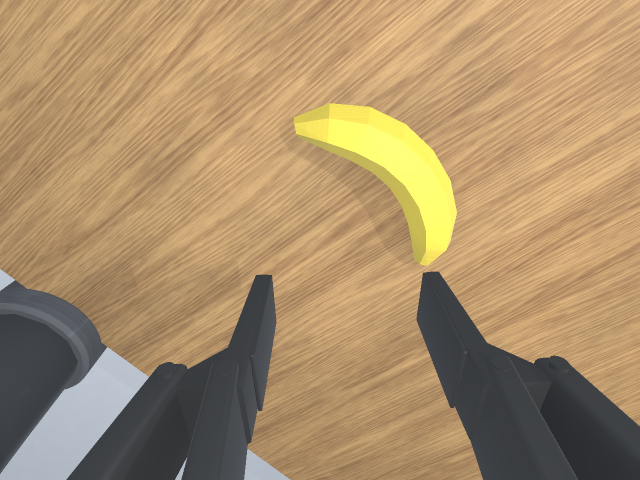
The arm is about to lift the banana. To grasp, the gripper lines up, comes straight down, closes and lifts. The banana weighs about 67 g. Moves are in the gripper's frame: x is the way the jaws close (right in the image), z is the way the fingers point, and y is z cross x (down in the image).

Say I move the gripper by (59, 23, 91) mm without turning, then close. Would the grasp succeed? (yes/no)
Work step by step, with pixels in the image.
Open fingertips: (379, 242) and (467, 241)
Their height above the table: 6 mm
Way in: clear.
The fingers overlap it by 19 mm from their tips.
Width at the pads: 27 mm
Once gripped, the pads press on it about 10° from head-on.
Weight: about 67 g
Center of mass: (399, 177), 52 mm horizontally from the middle of where it's gripped
The pads can hold that.
Answer: yes

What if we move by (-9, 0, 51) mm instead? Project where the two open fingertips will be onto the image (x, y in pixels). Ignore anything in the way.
(268, 242) and (377, 240)

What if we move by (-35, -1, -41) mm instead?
(141, 382) and (338, 378)
